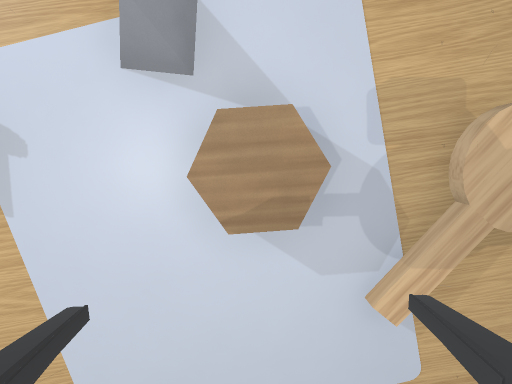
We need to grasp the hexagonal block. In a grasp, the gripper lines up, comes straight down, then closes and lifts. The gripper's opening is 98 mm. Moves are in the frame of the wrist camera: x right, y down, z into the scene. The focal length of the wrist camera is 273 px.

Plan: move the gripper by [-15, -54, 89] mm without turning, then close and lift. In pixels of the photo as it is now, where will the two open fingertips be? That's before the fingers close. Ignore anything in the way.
[151, 163] and [307, 159]

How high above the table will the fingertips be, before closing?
24 mm

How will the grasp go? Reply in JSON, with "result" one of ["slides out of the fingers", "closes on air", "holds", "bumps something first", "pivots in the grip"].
{"result": "bumps something first"}

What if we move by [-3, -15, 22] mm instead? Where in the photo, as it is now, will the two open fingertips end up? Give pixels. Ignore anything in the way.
[115, 247] and [368, 239]

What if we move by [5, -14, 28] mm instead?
[144, 248] and [383, 241]

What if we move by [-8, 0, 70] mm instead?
[150, 256] and [325, 251]

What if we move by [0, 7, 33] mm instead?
[136, 295] and [365, 287]

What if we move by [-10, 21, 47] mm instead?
[129, 313] and [334, 306]

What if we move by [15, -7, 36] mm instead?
[175, 258] and [397, 251]

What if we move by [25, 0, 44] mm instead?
[202, 270] and [409, 263]

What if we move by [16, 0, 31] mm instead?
[173, 279] and [406, 272]
